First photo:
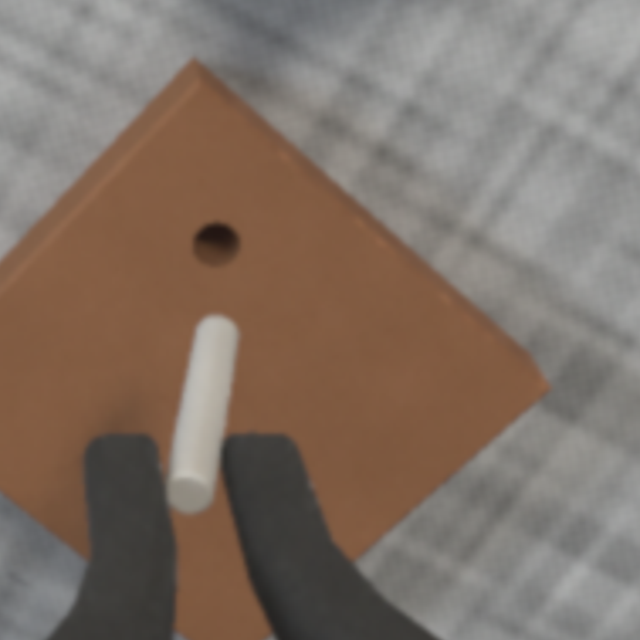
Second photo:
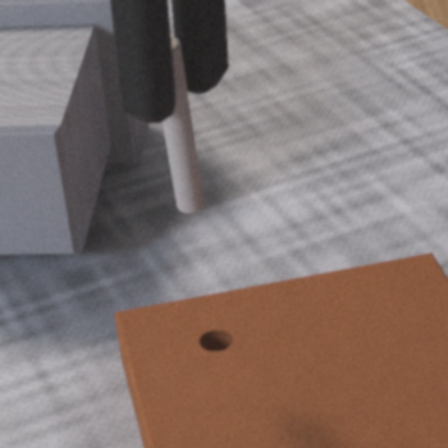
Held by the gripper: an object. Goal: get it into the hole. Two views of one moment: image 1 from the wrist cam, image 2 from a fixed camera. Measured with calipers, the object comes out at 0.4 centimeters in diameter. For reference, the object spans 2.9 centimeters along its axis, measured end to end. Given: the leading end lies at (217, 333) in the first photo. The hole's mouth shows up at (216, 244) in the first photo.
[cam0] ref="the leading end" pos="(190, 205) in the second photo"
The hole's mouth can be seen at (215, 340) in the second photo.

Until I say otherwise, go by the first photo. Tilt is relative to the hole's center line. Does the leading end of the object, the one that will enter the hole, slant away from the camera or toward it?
toward
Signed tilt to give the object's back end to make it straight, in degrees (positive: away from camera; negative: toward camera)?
-2°
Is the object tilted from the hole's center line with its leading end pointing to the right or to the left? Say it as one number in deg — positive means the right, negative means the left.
10
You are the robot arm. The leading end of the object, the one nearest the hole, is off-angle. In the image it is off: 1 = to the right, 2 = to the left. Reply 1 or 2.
1
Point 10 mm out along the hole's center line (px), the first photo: (223, 277)
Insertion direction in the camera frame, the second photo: [0.08, 0.78, 0.62]
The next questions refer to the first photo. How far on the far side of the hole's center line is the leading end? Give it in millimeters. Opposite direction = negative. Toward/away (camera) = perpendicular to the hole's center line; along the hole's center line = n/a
-1.3
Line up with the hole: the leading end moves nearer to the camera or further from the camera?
Further
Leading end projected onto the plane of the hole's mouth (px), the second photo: (204, 345)
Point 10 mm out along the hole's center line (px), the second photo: (211, 291)
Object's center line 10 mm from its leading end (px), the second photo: (182, 153)
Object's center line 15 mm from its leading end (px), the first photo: (203, 409)
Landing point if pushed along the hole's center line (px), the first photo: (198, 237)
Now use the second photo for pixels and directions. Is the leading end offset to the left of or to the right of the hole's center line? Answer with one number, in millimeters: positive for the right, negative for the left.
-2.0
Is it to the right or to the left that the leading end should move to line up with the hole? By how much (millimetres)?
2.0 mm right
